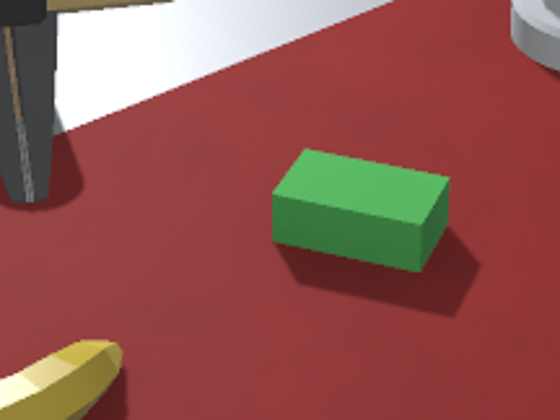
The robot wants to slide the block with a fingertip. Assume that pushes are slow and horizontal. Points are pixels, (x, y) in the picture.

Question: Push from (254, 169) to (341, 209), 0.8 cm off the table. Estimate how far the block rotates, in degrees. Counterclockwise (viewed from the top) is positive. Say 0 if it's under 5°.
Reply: 0
